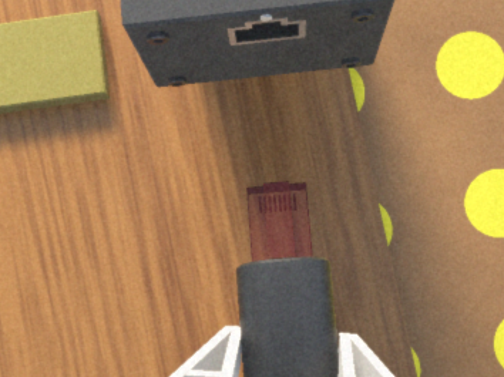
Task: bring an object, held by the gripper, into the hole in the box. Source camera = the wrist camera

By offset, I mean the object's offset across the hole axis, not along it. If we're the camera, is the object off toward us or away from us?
away from us
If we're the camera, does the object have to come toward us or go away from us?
toward us
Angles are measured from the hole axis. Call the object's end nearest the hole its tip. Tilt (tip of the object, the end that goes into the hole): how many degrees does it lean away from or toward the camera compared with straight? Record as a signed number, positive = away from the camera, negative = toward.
5°
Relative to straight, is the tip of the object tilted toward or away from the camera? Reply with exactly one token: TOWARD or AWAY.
AWAY
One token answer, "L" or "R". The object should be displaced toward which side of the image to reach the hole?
R
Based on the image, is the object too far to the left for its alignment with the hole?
Yes
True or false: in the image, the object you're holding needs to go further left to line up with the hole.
False
